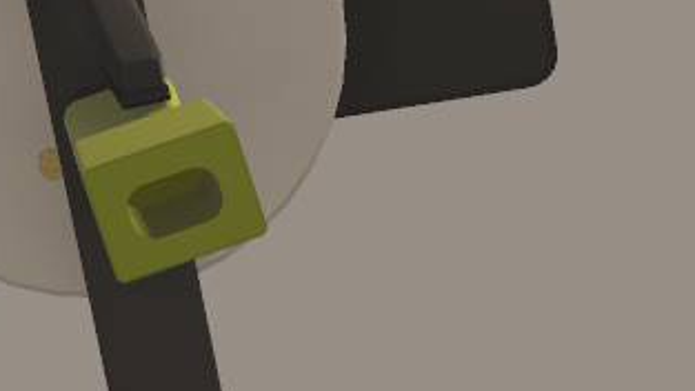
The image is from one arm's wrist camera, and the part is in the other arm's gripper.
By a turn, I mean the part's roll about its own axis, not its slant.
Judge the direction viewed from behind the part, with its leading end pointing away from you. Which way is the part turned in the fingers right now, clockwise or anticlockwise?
clockwise
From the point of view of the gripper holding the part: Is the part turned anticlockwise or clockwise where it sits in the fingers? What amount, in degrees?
clockwise, 7 degrees
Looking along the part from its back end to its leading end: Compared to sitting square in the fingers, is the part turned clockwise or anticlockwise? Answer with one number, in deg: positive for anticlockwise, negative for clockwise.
-7
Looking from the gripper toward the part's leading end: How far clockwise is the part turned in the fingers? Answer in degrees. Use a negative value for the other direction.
7
